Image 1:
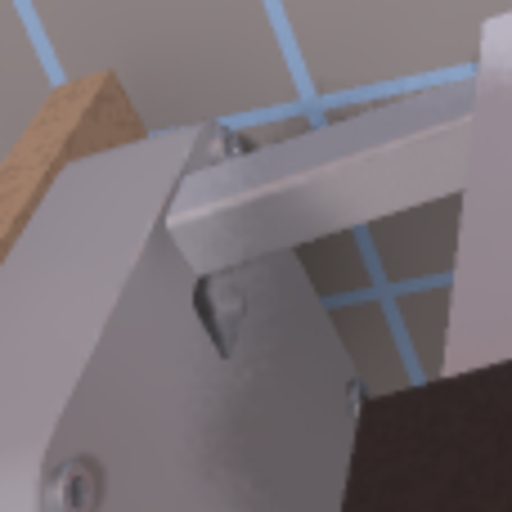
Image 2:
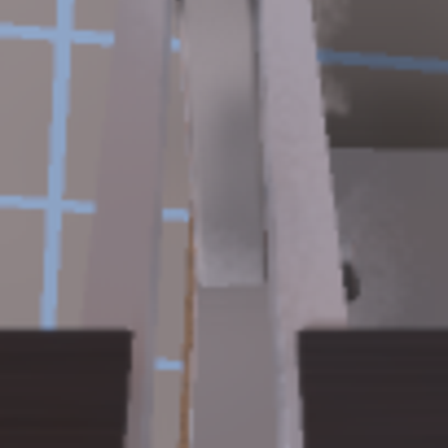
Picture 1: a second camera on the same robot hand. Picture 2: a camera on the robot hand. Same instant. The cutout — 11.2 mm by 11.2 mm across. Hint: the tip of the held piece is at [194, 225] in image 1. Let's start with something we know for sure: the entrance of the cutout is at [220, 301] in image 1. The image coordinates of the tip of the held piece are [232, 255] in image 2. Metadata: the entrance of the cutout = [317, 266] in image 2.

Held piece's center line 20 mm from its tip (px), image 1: [333, 177]
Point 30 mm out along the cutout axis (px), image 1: [432, 241]
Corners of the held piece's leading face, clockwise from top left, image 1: [187, 170], [222, 226], [200, 281], [163, 223]
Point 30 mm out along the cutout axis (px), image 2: [324, 98]
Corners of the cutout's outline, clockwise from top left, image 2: [276, 233], [354, 234], [361, 302], [279, 301]
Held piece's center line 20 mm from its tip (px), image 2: [225, 144]
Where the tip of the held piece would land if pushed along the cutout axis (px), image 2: [231, 264]
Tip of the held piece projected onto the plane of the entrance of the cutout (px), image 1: [182, 228]

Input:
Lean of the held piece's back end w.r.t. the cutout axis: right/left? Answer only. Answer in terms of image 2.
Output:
Left

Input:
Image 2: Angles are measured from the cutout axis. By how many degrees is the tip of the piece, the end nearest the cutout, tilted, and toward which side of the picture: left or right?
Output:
3° to the right
